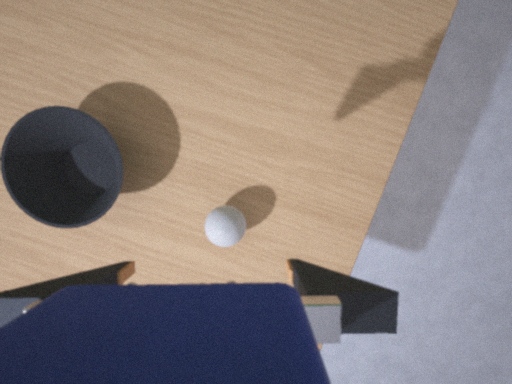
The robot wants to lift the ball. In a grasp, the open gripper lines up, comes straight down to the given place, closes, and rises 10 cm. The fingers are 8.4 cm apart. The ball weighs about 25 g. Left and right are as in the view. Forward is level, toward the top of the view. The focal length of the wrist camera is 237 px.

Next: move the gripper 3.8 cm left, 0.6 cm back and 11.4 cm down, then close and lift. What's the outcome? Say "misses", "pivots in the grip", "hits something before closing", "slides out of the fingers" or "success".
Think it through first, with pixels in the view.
Open fingertips: (154, 226) and (235, 225)
Their height above the table: 2.6 cm
Way in: a finger hits the ball at (234, 230).
Answer: hits something before closing
